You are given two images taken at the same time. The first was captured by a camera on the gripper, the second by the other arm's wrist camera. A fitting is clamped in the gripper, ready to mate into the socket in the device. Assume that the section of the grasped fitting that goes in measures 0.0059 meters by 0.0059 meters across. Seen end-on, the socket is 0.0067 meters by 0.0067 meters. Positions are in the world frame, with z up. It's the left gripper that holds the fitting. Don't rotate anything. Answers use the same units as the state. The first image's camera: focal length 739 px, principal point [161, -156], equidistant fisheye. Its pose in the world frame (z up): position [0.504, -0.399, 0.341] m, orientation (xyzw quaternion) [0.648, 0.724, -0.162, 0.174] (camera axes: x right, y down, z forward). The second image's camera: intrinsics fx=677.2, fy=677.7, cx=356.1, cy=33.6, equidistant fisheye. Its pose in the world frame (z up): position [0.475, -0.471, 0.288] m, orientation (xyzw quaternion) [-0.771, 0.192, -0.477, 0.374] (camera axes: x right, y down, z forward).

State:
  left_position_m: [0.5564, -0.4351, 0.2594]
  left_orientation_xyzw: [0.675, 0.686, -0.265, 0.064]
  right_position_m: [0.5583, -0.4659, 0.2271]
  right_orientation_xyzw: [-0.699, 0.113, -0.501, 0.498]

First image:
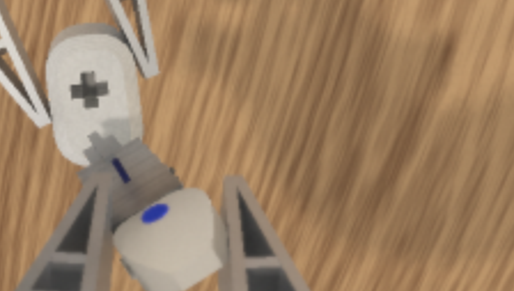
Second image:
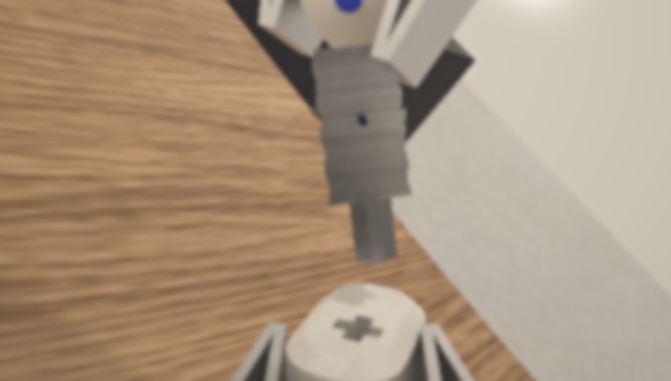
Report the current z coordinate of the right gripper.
0.2271
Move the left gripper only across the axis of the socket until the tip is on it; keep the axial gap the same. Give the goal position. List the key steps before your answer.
Now at [0.5564, -0.4351, 0.2594]
Move by [-0.0081, -0.0024, 0.0002]
x: 0.5564 - 0.0081 = 0.5483
y: -0.4351 - 0.0024 = -0.4375
z: 0.2594 + 0.0002 = 0.2596
So: [0.5483, -0.4375, 0.2596]
